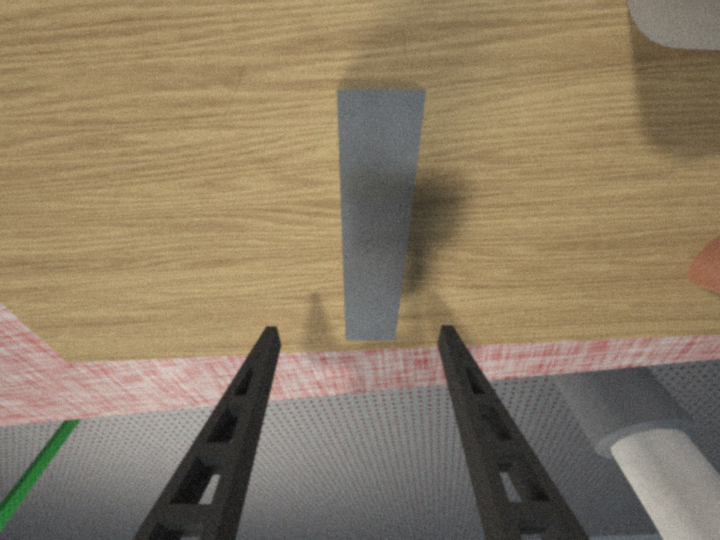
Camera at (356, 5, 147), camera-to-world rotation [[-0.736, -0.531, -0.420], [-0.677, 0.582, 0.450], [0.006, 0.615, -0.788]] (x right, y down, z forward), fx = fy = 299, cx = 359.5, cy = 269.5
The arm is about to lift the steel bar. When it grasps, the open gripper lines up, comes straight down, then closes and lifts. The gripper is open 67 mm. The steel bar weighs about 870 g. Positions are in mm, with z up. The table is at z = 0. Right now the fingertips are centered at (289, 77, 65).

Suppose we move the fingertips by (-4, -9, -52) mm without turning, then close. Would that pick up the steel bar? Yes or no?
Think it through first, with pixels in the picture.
Open fingertips: (313, 255) and (435, 255)
Their height above the table: 13 mm
Way in: clear.
The fingers overlap it by 13 mm from their tips.
Width at the pads: 31 mm
Once gripped, the pads press on it head-on.
Weight: about 870 g
Center of mass: (373, 236), 12 mm horizontally from the middle of where it's gripped
The pads can hold that.
Answer: Yes

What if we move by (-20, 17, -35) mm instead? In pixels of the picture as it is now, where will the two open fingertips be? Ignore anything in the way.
(305, 317) and (424, 317)

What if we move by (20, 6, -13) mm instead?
(238, 299) and (393, 298)

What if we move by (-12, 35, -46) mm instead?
(279, 312) and (389, 311)

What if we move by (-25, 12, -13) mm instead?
(313, 348) and (446, 347)
